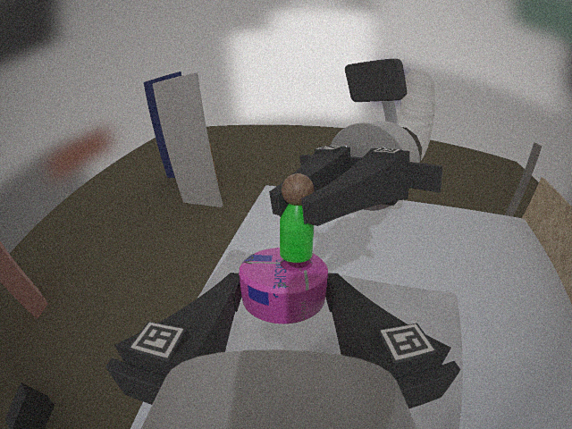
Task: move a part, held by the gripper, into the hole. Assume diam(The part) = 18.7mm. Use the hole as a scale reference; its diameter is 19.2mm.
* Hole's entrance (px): (296, 263)
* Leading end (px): (296, 254)
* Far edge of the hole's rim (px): (296, 256)
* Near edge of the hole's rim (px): (296, 271)
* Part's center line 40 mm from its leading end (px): (297, 186)
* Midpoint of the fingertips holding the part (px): (290, 208)
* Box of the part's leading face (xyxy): [280, 247, 311, 262]
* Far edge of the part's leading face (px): (296, 247)
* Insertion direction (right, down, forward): [0.00, 0.97, 0.26]
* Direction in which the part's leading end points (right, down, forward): [-0.01, 0.95, 0.31]
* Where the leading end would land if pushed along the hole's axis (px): (295, 264)
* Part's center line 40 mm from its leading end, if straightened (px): (296, 185)
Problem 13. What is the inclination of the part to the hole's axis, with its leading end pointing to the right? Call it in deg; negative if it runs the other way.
-1
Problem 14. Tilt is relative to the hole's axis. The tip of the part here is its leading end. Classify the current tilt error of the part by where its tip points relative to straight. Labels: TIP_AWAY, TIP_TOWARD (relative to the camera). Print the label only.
TIP_AWAY
